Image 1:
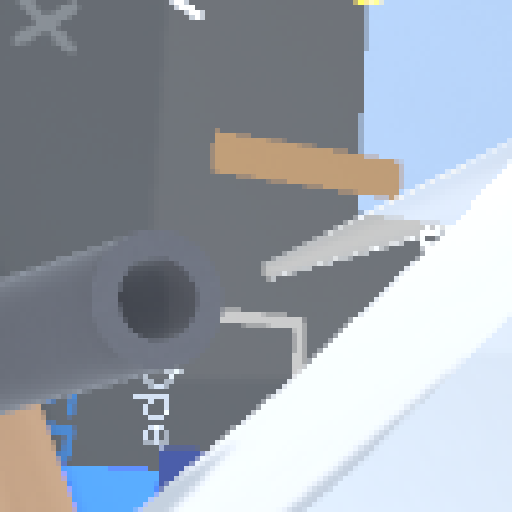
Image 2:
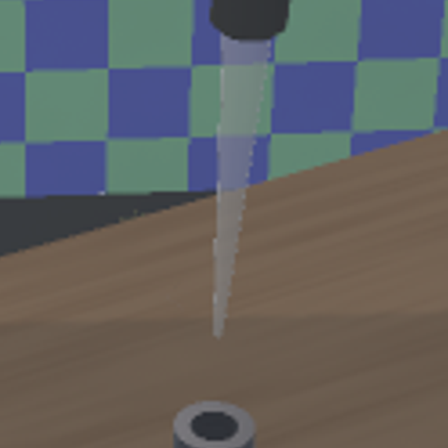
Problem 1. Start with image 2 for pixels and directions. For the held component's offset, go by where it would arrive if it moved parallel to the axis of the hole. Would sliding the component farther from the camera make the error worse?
No
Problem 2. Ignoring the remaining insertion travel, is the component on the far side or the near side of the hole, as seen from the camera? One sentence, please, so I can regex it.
It is on the near side.
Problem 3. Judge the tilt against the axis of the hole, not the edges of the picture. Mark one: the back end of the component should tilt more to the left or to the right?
left
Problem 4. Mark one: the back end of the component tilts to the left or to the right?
right
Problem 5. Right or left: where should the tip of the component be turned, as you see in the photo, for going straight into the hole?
right
